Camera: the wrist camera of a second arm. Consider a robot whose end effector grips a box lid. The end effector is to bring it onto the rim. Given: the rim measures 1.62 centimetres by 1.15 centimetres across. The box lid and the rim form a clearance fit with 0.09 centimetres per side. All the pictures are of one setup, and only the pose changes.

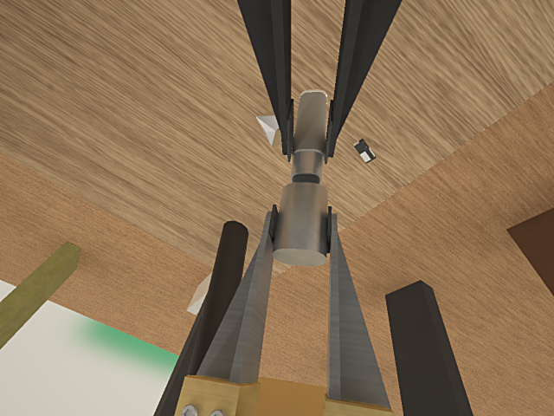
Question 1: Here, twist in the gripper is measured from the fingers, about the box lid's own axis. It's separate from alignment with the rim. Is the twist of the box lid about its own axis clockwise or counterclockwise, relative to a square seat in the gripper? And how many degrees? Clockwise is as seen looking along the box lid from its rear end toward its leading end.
0°
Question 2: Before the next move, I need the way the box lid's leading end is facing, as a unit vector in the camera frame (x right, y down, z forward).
[0.13, -0.83, 0.54]

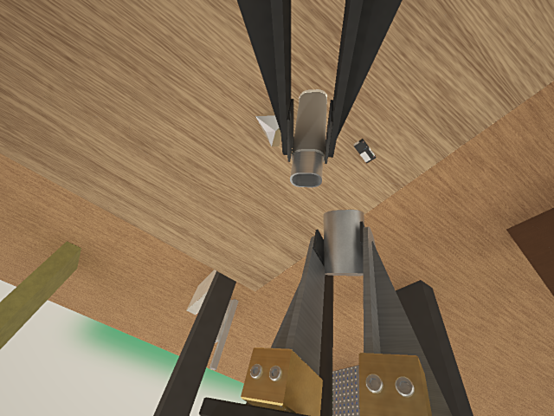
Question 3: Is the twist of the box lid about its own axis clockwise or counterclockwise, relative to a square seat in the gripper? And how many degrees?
clockwise, 16°
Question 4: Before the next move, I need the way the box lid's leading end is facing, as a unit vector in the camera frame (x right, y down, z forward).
[0.04, -0.95, 0.32]

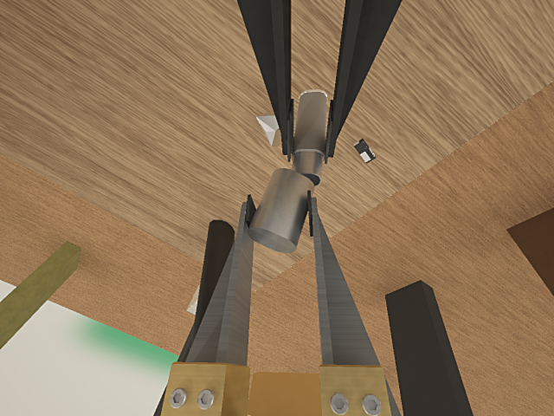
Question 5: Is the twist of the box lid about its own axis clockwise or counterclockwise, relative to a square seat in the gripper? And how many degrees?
clockwise, 29°
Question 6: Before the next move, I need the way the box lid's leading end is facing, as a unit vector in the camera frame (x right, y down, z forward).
[0.31, -0.81, 0.49]

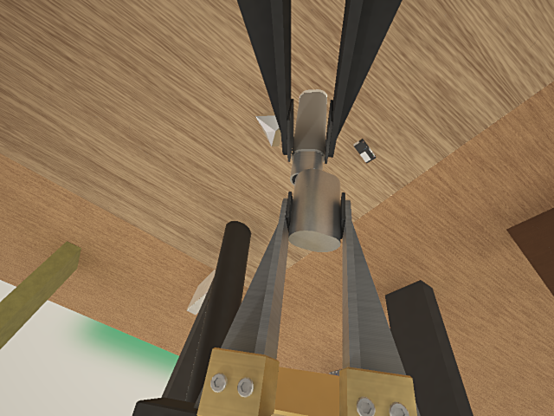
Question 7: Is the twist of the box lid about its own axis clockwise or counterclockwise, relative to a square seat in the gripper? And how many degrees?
clockwise, 29°
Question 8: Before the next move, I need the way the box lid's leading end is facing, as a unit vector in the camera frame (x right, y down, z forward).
[0.13, -0.83, 0.54]

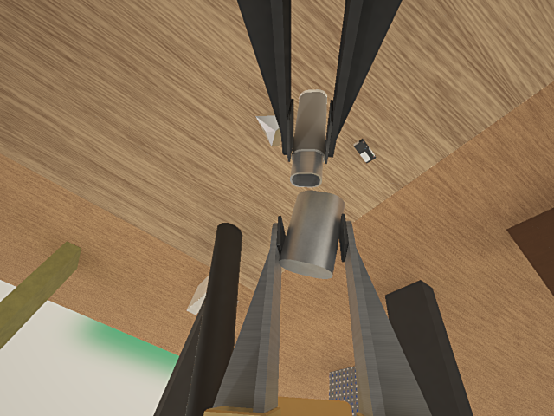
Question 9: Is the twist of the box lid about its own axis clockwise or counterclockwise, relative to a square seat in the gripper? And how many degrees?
0°
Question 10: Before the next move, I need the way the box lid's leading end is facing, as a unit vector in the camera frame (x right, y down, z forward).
[0.27, -0.84, 0.47]

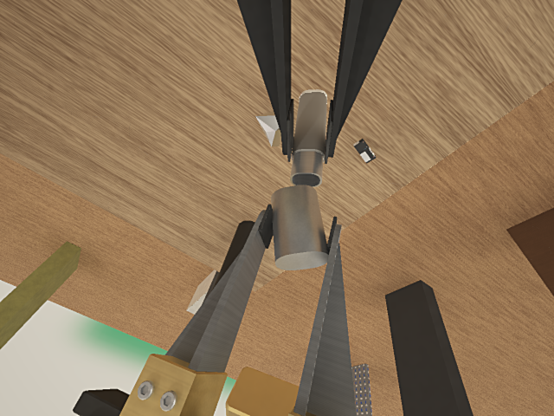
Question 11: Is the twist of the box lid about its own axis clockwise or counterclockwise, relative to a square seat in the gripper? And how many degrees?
counterclockwise, 3°
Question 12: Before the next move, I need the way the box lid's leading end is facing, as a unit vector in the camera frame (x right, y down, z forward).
[-0.07, -0.82, 0.57]

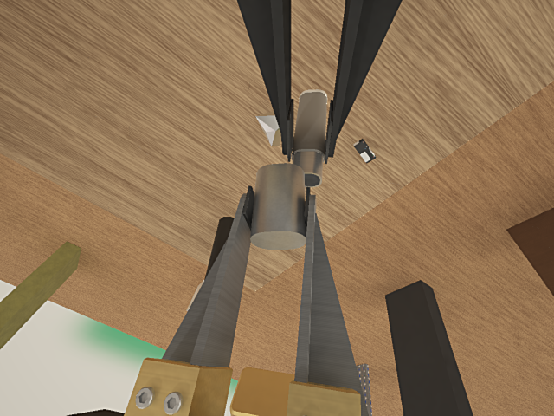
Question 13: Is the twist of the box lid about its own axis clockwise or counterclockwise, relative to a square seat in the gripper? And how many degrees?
0°
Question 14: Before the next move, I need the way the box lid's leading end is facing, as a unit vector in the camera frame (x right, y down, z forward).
[0.03, -0.85, 0.52]

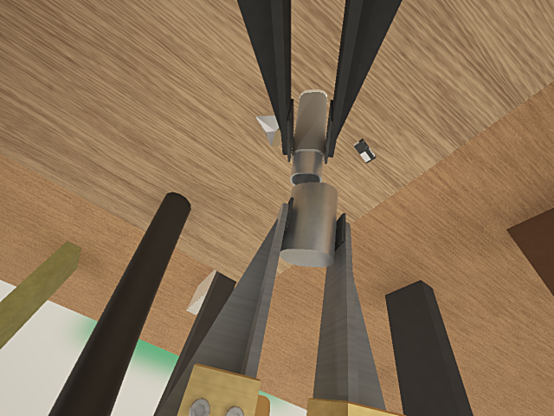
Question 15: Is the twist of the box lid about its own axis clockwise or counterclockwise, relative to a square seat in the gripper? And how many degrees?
counterclockwise, 30°
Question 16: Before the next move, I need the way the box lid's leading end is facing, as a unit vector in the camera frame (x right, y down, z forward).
[0.18, -0.83, 0.53]
